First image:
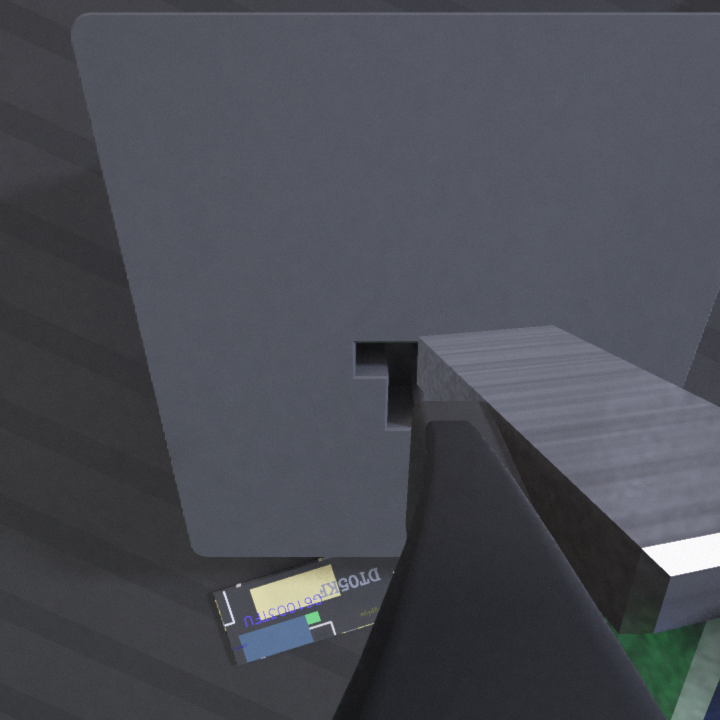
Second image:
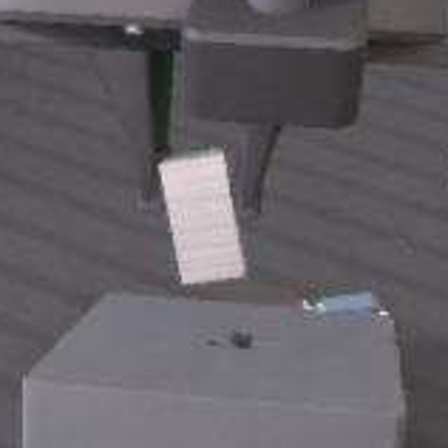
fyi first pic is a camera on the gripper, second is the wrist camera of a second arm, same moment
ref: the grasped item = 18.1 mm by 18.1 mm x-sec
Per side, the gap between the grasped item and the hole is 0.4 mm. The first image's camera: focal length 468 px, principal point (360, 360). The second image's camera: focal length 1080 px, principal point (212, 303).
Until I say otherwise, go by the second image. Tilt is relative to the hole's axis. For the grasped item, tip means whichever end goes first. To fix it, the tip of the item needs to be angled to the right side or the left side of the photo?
It needs to be angled to the left side.
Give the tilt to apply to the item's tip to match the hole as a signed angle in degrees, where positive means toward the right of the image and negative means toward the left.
-13.0°
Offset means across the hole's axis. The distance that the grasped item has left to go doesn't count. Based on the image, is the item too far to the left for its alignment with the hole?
Yes
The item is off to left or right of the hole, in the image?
Left
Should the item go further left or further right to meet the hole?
right
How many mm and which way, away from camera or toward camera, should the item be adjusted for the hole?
12 mm away from the camera.
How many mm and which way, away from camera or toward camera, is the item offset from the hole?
12 mm toward the camera.
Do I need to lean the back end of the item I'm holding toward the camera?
No.
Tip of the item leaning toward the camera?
No
